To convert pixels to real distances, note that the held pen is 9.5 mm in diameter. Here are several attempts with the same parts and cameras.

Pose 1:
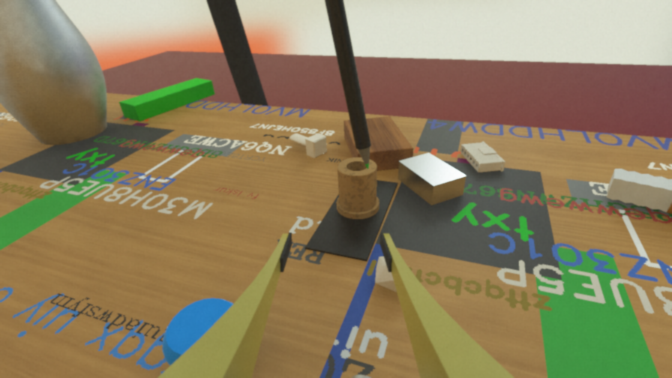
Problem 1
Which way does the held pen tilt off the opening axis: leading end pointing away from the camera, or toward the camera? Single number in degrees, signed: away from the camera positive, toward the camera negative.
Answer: -4.8

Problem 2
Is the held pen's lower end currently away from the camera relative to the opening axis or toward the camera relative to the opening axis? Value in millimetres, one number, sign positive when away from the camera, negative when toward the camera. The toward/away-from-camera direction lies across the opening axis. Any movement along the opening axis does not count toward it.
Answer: -21.1

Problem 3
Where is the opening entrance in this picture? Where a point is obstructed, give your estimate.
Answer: [357, 166]

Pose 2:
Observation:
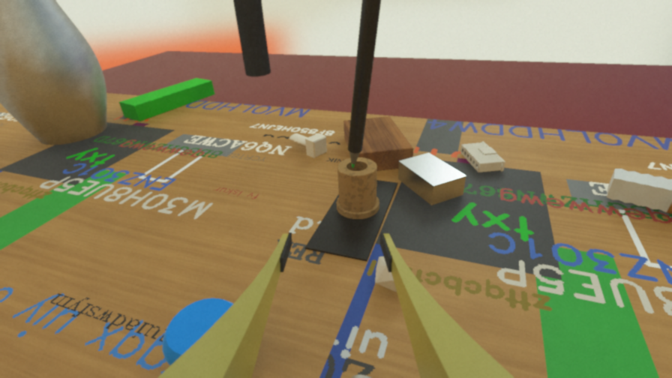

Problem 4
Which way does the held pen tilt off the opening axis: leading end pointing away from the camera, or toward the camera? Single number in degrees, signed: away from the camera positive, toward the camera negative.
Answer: 8.5

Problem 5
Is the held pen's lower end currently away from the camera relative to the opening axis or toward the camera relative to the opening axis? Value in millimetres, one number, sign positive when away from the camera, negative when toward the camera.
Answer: -3.0

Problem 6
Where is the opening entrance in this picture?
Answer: [357, 166]

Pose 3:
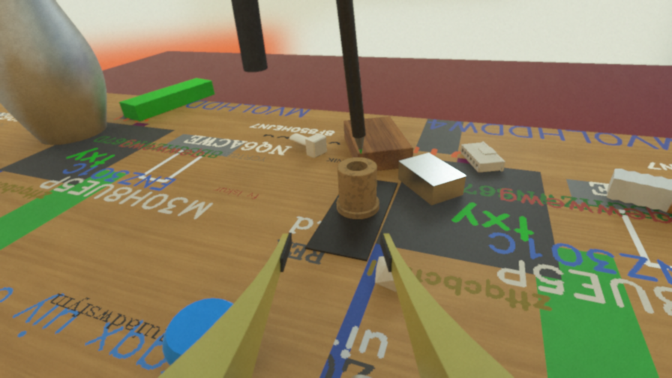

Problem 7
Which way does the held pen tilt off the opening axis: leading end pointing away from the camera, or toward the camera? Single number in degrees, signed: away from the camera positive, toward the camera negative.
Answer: 5.5

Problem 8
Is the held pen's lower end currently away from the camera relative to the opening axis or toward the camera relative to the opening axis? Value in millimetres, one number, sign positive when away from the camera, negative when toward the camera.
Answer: 13.9

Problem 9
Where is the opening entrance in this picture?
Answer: [357, 166]

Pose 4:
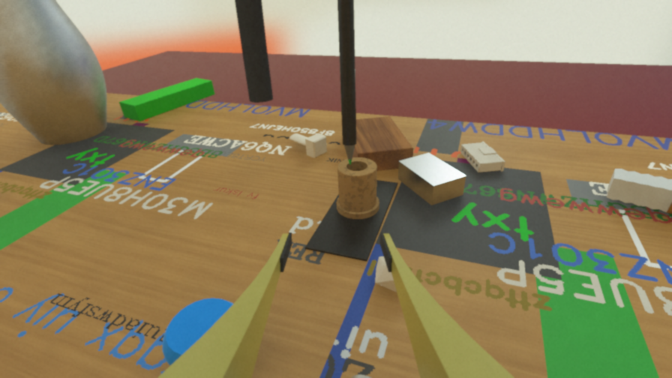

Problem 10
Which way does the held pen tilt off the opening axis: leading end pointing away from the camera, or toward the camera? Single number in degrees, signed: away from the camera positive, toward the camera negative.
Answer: -6.6

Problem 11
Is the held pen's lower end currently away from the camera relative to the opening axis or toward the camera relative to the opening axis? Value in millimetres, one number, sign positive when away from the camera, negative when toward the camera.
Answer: 1.0

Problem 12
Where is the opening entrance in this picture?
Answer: [357, 166]

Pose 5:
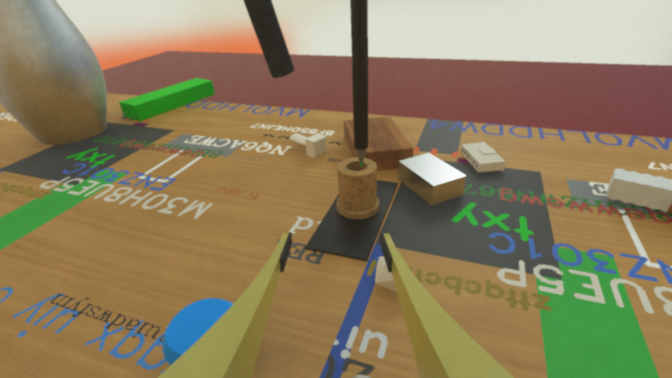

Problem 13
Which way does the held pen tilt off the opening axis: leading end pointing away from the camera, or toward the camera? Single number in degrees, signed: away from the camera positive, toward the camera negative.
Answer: 0.0

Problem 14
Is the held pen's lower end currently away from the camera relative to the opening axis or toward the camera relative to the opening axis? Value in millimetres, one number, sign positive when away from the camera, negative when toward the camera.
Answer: -1.0

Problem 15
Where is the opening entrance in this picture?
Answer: [357, 166]

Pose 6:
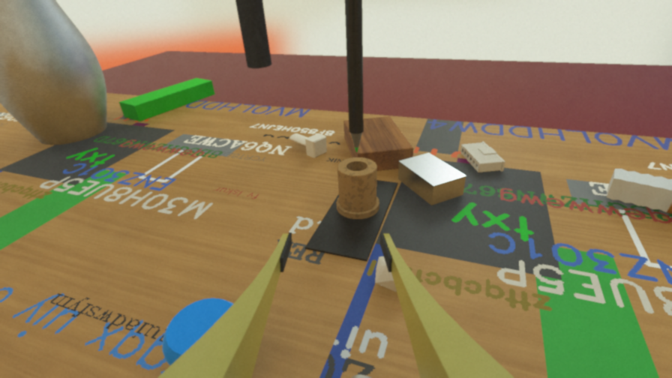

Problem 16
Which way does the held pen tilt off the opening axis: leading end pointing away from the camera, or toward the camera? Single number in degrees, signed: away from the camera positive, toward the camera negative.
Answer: 0.0

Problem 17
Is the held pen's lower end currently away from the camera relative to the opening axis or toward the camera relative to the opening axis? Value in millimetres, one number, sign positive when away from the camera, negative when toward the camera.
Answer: 0.0

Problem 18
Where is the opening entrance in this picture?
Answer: [357, 166]
